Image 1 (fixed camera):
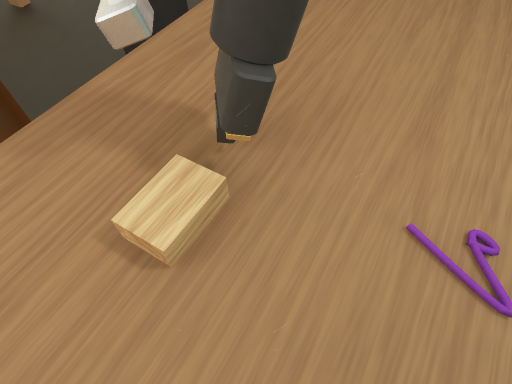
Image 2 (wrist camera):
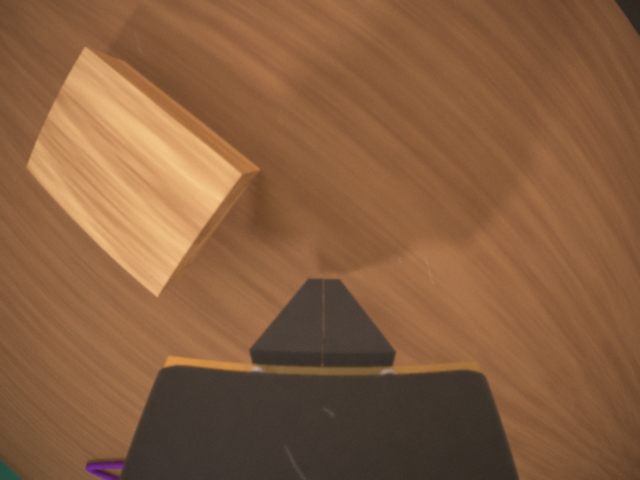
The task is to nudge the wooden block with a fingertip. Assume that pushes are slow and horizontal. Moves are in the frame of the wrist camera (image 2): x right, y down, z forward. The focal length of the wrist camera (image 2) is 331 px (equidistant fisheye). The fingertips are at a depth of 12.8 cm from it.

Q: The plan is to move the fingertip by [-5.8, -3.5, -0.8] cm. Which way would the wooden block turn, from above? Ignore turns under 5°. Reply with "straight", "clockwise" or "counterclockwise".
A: straight

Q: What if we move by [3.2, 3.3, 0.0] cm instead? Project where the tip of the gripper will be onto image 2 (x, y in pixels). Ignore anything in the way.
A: [399, 370]

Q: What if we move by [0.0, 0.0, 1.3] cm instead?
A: [323, 289]

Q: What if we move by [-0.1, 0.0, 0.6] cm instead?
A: [322, 292]
